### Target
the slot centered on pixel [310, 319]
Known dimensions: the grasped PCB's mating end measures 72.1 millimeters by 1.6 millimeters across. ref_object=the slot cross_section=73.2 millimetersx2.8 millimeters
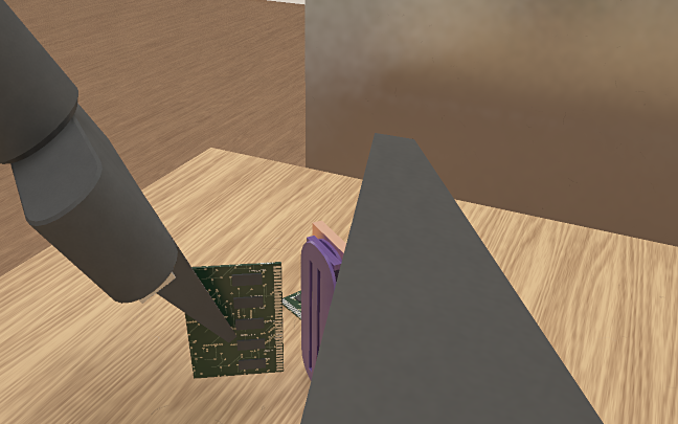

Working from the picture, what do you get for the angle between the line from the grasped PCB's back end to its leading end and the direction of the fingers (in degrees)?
62.6°
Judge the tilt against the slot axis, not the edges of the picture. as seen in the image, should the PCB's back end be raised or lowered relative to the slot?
it should be lowered.
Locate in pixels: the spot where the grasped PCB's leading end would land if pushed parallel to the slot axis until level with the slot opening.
(308, 312)
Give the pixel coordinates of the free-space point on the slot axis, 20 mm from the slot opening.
(276, 329)
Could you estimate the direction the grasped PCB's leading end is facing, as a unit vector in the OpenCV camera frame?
[0.99, -0.06, 0.12]
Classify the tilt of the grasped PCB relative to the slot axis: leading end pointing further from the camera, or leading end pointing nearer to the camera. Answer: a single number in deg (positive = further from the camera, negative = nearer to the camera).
-14.8
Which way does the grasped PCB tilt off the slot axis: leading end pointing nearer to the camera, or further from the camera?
Nearer
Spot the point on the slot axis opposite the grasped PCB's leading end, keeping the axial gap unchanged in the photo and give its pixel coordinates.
(284, 327)
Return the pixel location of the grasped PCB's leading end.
(282, 320)
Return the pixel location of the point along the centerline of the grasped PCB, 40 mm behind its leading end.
(206, 325)
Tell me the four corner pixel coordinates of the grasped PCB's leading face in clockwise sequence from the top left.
(281, 264), (281, 265), (283, 369), (283, 367)
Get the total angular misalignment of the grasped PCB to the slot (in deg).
19.6°
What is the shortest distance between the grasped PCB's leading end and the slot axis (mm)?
3.8 mm
